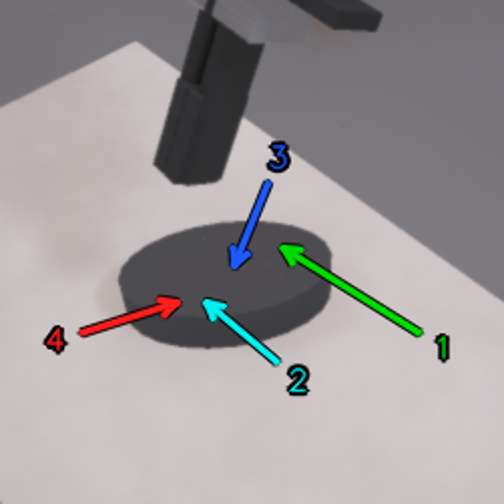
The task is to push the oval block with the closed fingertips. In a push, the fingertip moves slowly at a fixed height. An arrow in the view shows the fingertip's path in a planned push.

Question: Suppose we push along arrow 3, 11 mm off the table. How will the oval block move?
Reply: It slides along with almost no turn.
